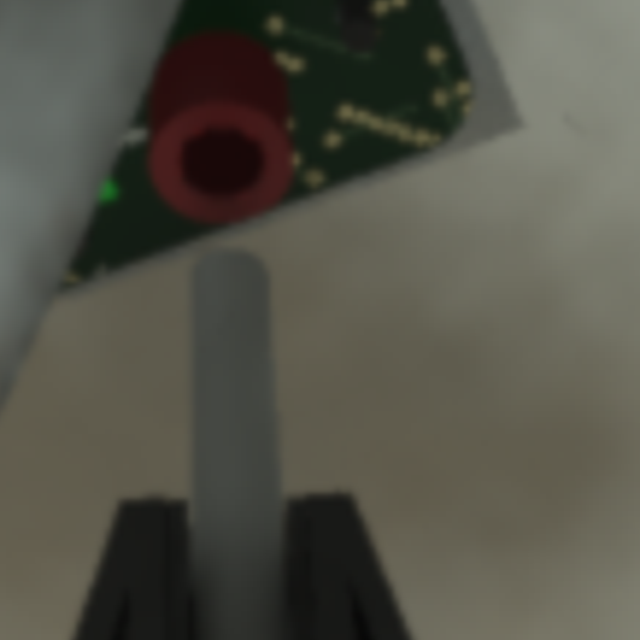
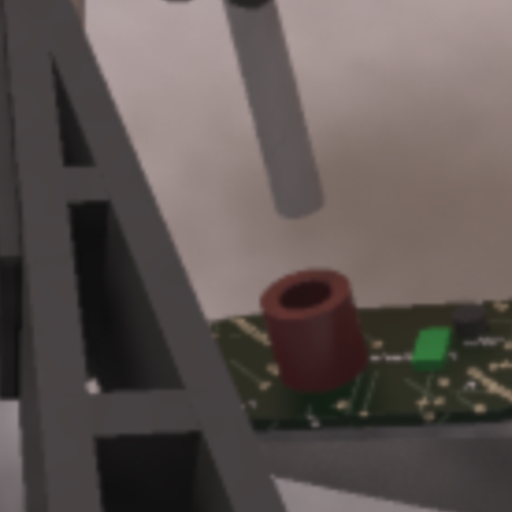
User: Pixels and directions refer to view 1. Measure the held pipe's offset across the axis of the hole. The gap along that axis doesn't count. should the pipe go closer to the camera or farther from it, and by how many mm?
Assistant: closer to the camera, 4.3 mm

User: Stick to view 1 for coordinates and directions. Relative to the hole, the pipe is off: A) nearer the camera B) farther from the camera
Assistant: B

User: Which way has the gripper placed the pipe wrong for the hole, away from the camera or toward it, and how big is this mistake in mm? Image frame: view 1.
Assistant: Away from the camera, 4.3 mm.
